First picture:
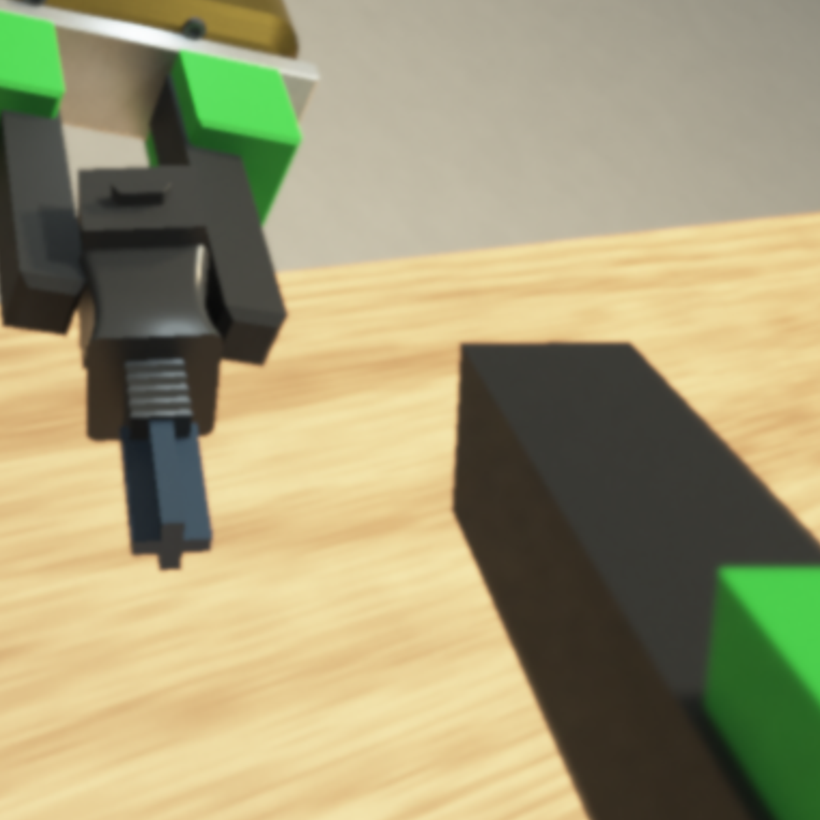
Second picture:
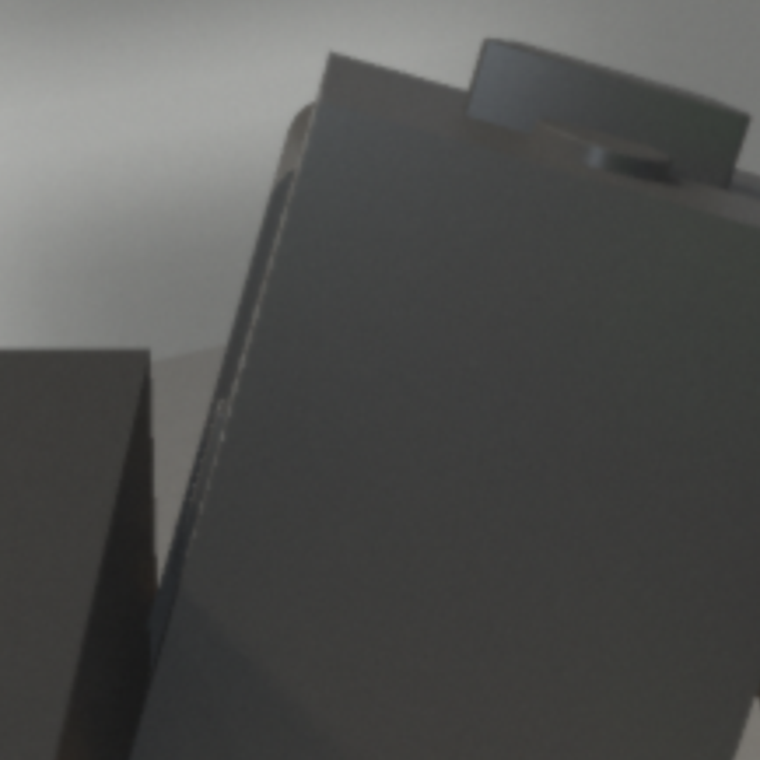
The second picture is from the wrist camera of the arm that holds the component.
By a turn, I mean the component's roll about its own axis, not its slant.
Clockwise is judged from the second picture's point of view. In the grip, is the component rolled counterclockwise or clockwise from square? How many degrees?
Clockwise, 16.5°

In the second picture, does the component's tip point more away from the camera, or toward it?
Away
